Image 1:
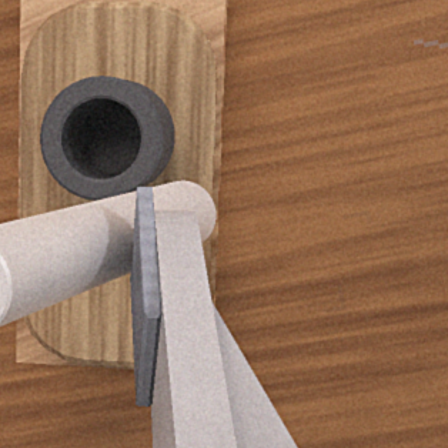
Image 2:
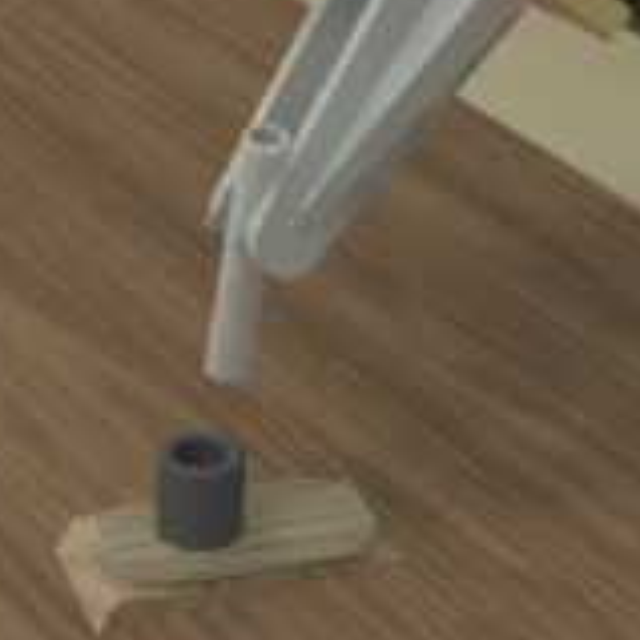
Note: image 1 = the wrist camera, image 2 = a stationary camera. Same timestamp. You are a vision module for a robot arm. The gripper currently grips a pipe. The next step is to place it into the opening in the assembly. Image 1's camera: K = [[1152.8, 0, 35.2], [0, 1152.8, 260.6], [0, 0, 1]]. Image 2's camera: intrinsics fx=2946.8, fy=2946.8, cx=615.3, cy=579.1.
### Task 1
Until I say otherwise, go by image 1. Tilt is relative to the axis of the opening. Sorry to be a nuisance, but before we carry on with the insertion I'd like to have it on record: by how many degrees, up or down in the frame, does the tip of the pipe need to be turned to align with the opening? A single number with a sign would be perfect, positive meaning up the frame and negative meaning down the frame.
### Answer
-2°

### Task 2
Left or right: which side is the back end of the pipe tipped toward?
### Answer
Left

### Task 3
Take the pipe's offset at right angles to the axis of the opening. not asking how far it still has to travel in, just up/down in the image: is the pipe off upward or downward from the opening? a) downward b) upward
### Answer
a

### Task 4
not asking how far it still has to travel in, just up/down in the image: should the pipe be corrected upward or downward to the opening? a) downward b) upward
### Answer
b

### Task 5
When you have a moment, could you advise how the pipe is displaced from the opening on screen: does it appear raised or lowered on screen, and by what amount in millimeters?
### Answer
Lowered, 8.2 mm

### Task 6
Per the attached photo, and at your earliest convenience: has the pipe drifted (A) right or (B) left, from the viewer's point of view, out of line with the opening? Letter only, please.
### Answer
A
